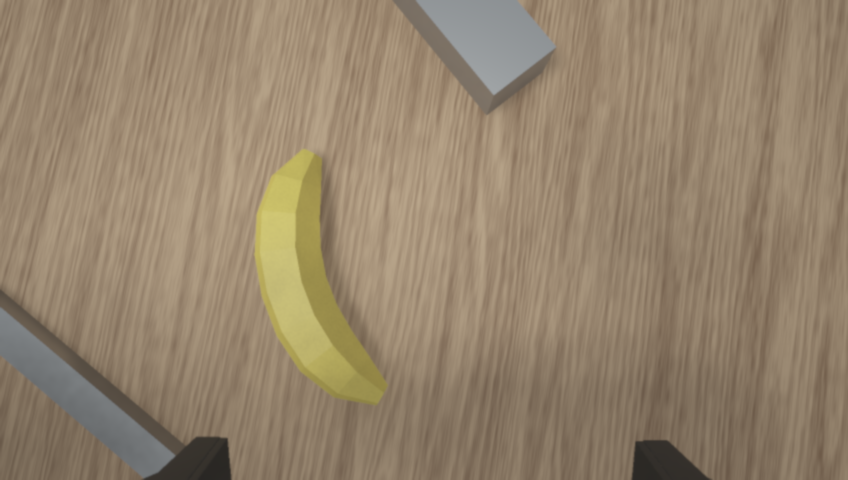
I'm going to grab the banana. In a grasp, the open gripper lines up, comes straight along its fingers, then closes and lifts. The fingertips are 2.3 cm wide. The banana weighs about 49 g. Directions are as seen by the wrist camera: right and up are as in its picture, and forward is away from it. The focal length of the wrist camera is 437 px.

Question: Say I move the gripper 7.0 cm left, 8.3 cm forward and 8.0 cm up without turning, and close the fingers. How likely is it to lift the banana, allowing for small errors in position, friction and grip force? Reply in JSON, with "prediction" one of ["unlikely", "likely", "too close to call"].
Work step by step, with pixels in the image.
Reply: Open fingertips: (159, 203) and (392, 203)
Their height above the table: 0.8 cm
Way in: clear.
The fingers overlap it by 2.1 cm from their tips.
Width at the pads: 2.9 cm
Once gripped, the pads press on it about 5° from head-on.
Weight: about 49 g
Center of mass: (305, 283)
The pads can hold that.
Answer: {"prediction": "likely"}
